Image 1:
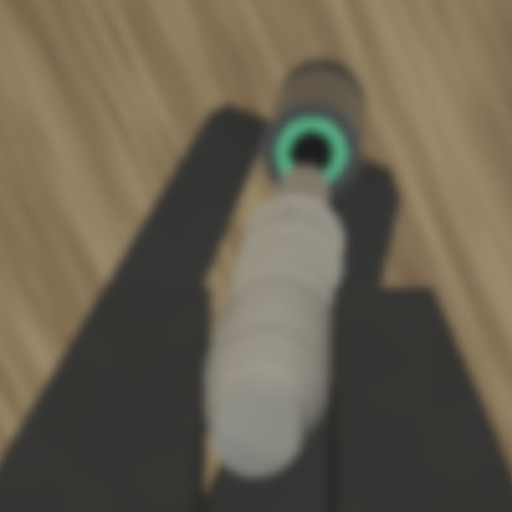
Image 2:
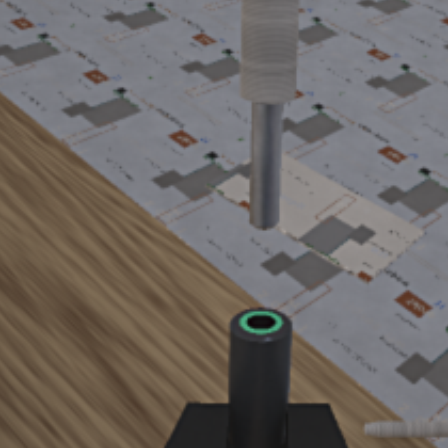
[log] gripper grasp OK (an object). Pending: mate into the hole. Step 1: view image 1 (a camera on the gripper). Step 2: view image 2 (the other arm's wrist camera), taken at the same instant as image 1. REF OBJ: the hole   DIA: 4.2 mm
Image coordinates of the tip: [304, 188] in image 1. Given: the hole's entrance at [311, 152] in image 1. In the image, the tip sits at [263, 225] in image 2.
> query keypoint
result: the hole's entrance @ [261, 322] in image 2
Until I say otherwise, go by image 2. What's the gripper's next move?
It's lined up and straight, so push it straight in.
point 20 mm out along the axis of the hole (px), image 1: [301, 203]
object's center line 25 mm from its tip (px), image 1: [288, 267]
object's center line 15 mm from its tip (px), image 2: [267, 118]
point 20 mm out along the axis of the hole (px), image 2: [265, 190]
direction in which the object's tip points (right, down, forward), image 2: [-0.06, 0.93, 0.36]
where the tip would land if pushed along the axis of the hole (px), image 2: [260, 322]
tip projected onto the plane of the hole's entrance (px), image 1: [311, 152]
